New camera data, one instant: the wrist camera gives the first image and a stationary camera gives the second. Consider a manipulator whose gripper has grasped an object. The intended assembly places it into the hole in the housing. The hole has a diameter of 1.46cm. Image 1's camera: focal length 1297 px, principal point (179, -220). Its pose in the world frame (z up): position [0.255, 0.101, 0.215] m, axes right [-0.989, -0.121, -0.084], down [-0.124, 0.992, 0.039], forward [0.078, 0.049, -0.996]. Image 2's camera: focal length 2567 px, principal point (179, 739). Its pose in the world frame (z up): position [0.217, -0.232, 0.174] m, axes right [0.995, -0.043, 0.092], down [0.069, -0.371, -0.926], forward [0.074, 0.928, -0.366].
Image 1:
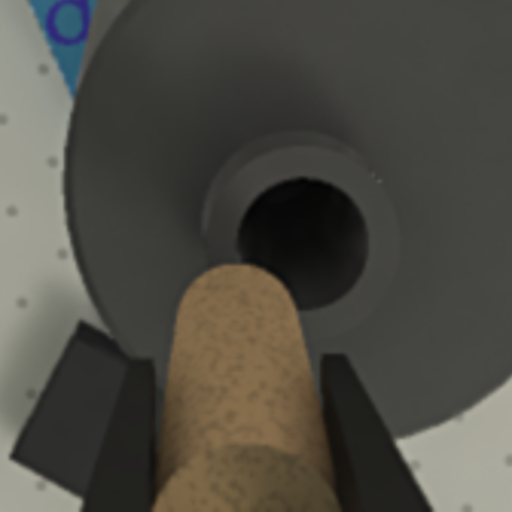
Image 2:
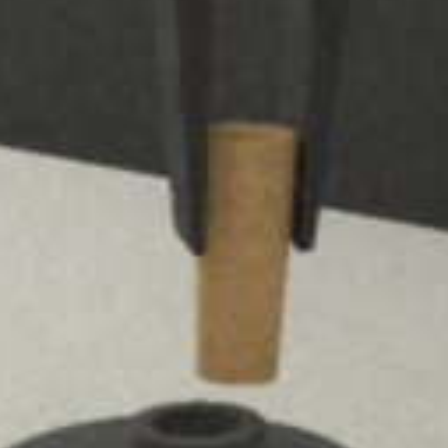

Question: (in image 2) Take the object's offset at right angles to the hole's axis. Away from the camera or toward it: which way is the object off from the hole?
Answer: away
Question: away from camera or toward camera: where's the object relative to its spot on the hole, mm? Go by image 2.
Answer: away from camera, 7.8 mm
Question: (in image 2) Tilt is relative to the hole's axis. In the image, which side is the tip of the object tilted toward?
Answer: Left
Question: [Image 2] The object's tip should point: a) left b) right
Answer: b
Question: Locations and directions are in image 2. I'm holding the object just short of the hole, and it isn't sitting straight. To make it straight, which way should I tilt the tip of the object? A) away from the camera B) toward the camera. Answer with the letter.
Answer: A
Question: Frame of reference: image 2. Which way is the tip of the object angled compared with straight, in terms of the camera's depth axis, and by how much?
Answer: Toward the camera, 3°
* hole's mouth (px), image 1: (302, 244)
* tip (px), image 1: (237, 324)
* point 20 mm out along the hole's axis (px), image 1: (329, 317)
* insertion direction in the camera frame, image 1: [-0.03, 0.01, 1.00]
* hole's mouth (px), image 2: (196, 422)
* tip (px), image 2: (236, 375)
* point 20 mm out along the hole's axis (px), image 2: (195, 296)
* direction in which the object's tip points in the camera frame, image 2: [-0.03, 0.92, 0.39]
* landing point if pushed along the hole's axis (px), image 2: (237, 406)
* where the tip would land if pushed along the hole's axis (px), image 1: (233, 305)
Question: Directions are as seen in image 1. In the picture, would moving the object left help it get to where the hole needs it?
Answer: No
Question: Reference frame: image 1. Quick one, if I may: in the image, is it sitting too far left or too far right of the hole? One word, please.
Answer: left
